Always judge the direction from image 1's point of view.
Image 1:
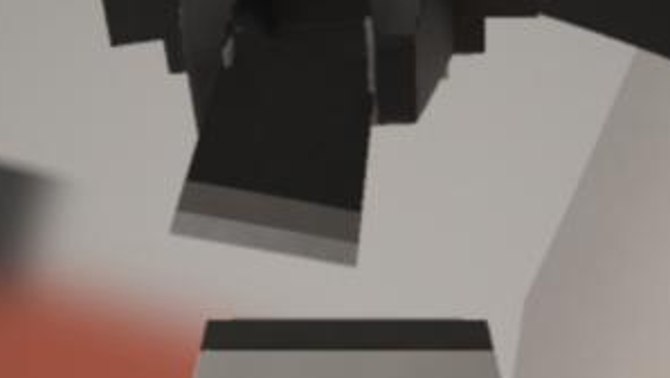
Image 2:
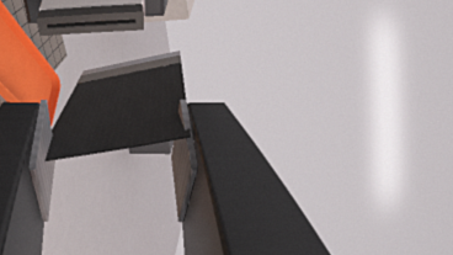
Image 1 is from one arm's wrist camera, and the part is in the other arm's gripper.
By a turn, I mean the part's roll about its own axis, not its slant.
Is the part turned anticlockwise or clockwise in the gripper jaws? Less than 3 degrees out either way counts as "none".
Clockwise

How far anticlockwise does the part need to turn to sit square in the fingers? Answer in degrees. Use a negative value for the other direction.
+15
